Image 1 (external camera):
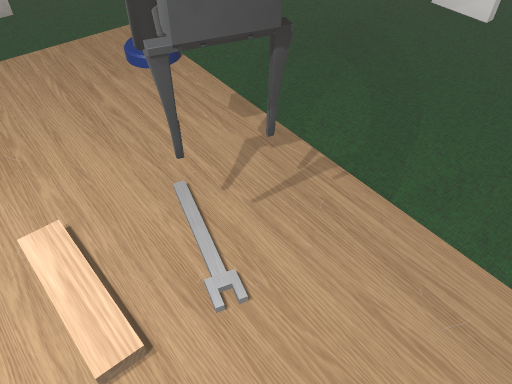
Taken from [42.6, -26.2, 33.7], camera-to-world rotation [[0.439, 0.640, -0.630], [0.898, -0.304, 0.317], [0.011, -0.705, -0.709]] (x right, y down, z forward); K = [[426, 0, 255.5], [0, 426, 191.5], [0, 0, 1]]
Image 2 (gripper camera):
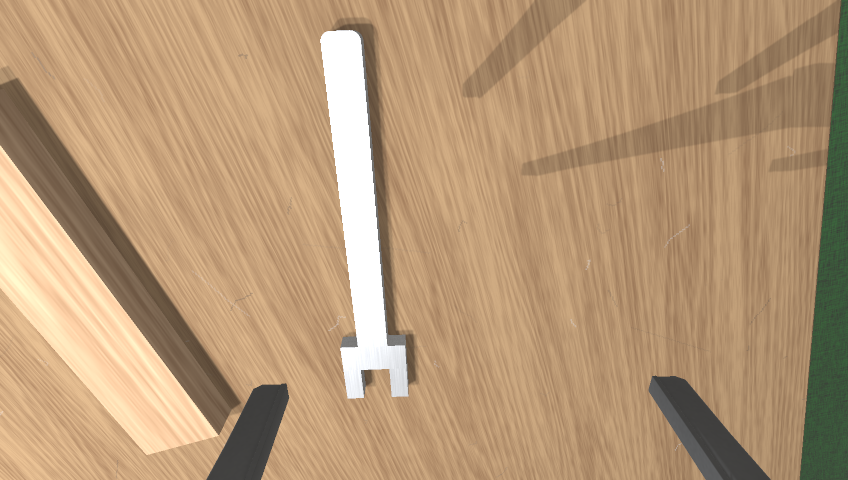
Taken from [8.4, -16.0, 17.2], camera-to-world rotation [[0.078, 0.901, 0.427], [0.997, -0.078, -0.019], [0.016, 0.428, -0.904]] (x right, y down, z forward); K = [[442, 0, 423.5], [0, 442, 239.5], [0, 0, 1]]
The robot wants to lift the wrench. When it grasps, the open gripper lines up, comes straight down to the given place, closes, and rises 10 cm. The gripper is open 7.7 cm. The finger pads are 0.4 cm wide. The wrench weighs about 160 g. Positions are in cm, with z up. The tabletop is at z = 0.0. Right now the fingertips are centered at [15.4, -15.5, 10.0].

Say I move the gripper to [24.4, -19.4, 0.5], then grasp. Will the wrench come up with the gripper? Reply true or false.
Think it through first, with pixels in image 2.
Open fingertips: [297, 392] and [452, 388]
Their height above the table: 0.5 cm
Way in: clear.
The fingers overlap it by 0.3 cm from their tips.
Width at the pads: 2.9 cm
Once gripped, the pads press on it head-on.
Weight: about 160 g
Center of mass: [365, 260], 7.3 cm horizontally from the middle of where it's gripped
The pads can hold that.
Answer: true

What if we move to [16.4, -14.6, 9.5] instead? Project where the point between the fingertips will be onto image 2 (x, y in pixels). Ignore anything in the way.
[504, 401]

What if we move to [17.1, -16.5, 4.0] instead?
[423, 302]

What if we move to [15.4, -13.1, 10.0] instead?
[579, 379]
